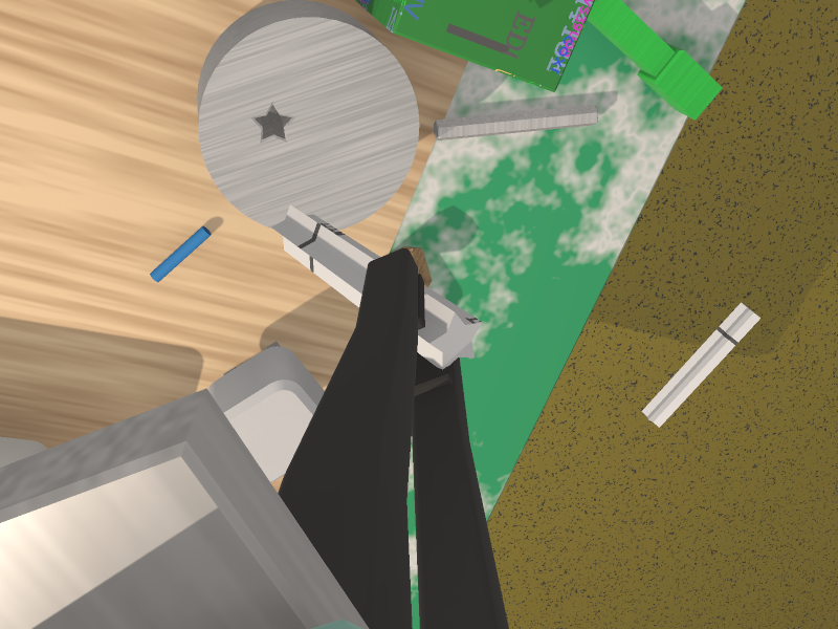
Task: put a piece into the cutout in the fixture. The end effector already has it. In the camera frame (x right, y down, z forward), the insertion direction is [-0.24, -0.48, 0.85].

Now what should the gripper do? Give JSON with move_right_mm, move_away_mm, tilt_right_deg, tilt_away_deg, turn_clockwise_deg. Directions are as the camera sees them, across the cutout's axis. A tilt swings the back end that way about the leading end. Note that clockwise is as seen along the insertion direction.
{"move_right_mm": 3.1, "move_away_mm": -3.6, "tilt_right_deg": -18, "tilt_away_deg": -1, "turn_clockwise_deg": 8}
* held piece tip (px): [294, 227]
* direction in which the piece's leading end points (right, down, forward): [-0.53, -0.37, 0.76]
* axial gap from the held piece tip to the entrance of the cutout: 81.9 mm
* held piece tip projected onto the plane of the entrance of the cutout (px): [267, 136]
